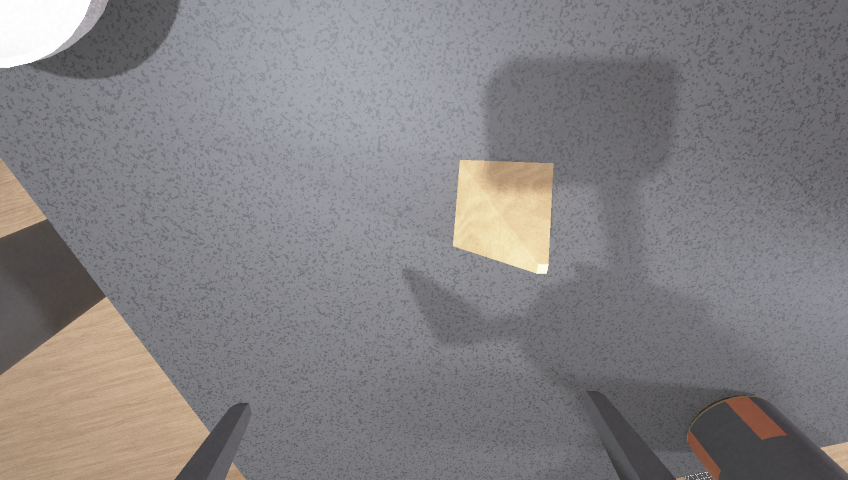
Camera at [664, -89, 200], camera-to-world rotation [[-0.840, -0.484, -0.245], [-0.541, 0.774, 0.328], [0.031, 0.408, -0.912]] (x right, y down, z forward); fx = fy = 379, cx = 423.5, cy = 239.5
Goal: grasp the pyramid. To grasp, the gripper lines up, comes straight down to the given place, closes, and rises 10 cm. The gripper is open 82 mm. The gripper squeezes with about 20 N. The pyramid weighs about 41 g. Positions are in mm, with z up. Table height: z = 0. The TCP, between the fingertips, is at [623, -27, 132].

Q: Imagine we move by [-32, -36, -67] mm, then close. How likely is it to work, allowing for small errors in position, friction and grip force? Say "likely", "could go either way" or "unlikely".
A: unlikely
